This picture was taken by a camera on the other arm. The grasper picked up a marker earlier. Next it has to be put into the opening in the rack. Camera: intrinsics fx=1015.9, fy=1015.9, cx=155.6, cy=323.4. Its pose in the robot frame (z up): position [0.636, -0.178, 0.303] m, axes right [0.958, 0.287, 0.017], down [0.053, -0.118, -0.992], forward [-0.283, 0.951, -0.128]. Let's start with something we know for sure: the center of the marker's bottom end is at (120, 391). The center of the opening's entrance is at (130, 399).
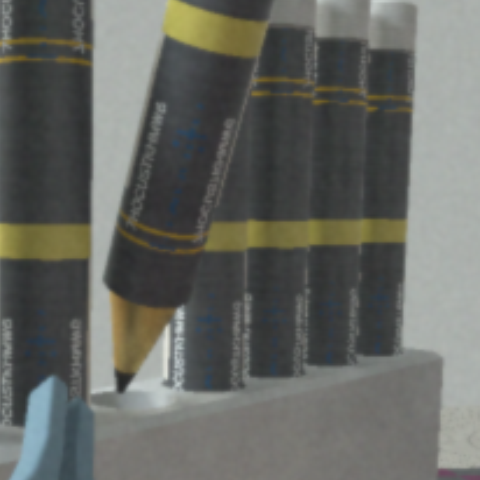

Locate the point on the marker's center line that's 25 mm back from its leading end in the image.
(146, 288)
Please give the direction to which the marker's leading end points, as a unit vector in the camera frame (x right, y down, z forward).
[-0.23, 0.87, 0.44]
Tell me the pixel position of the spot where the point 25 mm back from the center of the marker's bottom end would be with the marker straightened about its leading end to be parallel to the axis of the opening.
(121, 275)
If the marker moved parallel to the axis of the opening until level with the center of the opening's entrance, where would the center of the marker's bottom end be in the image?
(119, 398)
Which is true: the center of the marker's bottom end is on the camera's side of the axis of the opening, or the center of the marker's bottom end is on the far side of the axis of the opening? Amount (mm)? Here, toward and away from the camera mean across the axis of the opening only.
Unclear from this view: probably between 5.0 mm to the camera's side and 6.0 mm to the far side. A closer look or another angle would help.
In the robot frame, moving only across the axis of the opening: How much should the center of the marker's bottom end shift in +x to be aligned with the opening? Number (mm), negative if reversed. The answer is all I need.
2.2
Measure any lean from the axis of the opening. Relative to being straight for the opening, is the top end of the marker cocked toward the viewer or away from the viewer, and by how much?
Toward the viewer, 20°
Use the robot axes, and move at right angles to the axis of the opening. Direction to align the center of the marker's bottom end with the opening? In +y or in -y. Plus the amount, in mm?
0.4 mm +y
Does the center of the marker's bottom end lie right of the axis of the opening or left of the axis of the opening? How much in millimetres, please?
2.2 mm left
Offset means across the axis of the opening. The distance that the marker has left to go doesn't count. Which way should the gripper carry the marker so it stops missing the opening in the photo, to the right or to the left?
It should carry it to the right.
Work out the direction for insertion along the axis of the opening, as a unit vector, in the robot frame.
[0.00, 0.00, -1.00]
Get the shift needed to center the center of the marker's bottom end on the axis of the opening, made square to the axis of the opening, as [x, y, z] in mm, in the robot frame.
[2.2, 0.4, 0.0]
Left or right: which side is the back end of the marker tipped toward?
Right
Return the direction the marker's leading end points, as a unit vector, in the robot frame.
[-0.30, 0.25, -0.92]
